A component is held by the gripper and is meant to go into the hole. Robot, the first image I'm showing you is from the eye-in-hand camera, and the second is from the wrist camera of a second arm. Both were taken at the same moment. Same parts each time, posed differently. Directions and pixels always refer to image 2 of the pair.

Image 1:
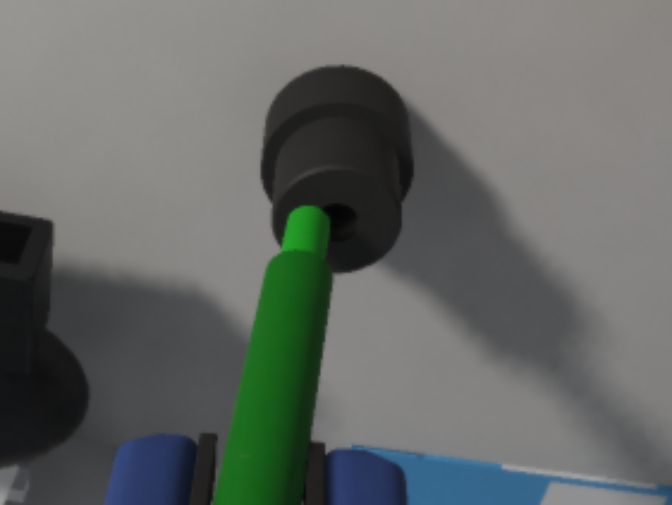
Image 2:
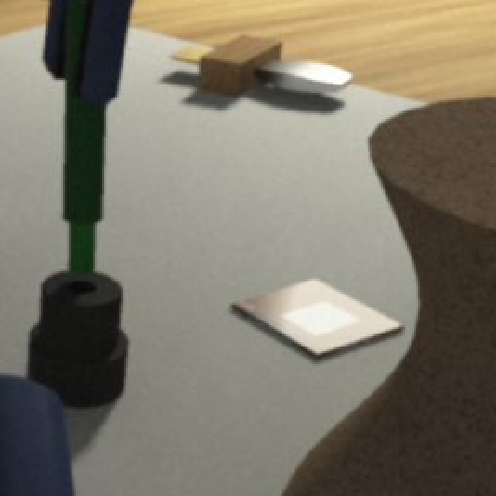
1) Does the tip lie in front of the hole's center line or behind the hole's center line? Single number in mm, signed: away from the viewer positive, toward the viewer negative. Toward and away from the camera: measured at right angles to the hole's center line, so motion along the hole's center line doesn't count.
3.6
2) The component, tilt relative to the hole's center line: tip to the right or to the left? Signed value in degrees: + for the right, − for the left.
2

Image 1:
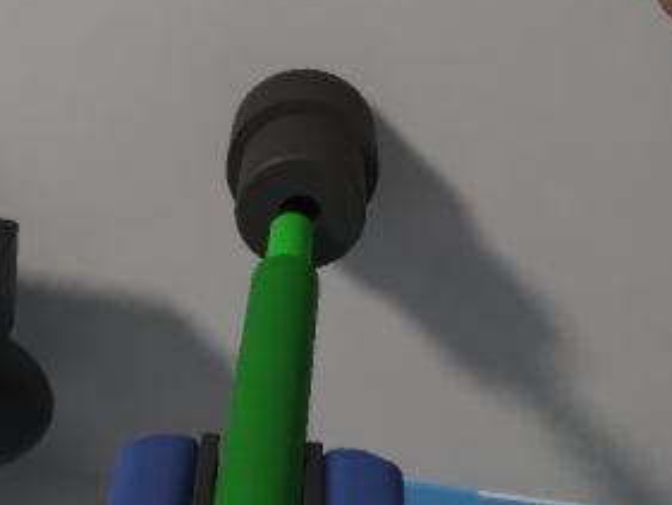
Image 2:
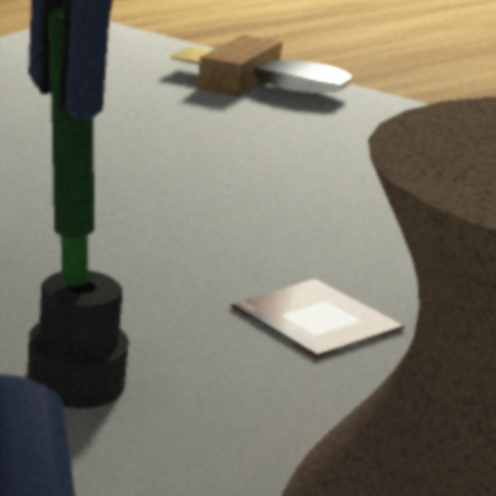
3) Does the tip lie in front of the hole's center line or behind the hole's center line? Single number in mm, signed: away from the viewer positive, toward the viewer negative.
0.2
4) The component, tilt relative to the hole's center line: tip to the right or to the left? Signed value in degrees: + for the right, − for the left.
4

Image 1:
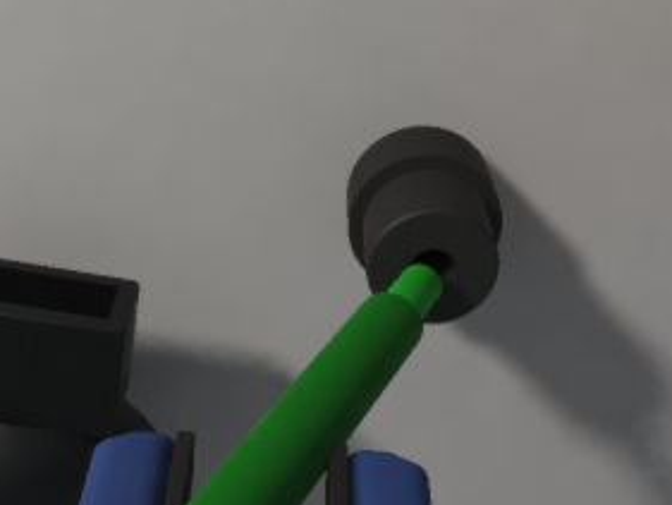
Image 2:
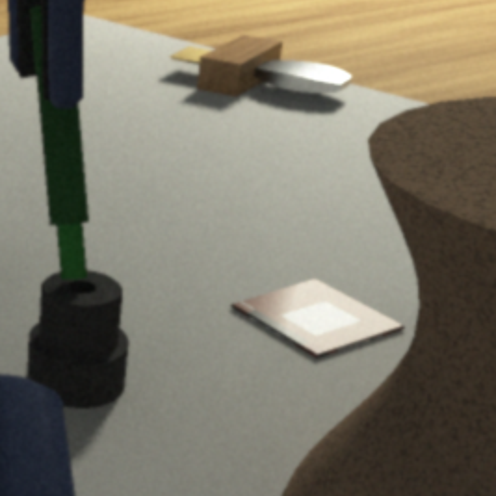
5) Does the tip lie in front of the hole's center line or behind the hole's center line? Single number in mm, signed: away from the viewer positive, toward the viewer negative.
0.7
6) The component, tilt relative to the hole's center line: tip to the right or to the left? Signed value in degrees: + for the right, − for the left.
9

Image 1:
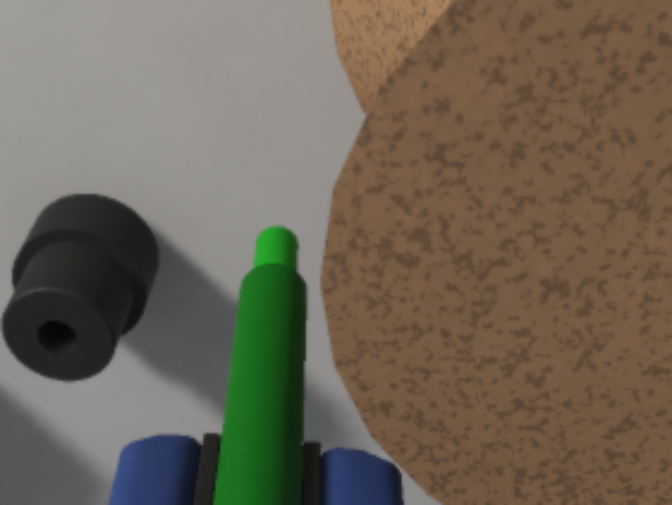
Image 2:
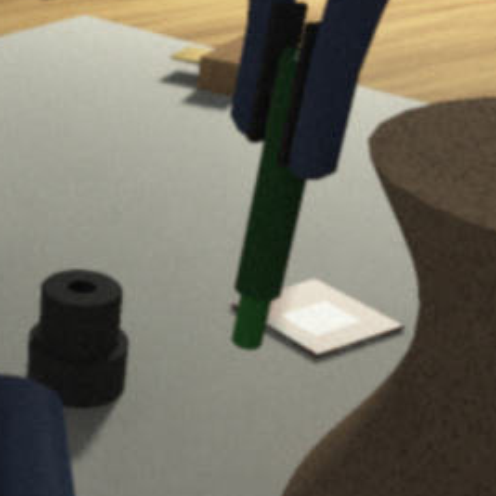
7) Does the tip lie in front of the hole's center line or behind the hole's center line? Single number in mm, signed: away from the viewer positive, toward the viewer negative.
-16.4
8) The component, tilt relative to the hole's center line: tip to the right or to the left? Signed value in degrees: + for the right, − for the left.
-3
